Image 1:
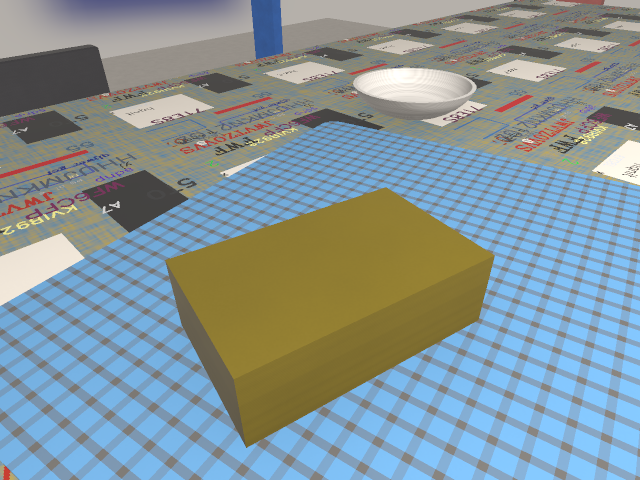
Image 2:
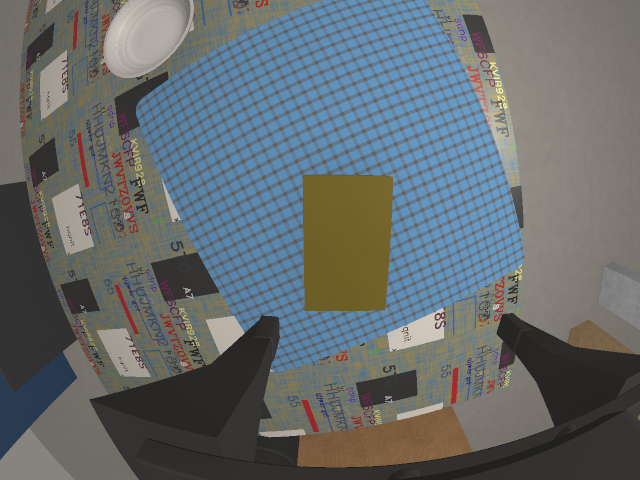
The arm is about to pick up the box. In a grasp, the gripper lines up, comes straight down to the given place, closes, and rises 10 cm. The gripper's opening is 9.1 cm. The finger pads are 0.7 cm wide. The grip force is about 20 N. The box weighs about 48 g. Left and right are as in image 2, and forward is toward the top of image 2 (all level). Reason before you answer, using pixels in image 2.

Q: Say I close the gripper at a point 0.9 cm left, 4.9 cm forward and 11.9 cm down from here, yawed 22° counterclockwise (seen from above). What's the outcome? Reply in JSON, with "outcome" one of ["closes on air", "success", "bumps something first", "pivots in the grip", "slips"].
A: Open fingertips: [293, 203] and [408, 162]
Their height above the table: 1.3 cm
Way in: clear.
The fingers overlap it by 1.8 cm from their tips.
They meet a corner or a slope.
That's too steep for friction to hold.
Answer: {"outcome": "slips"}
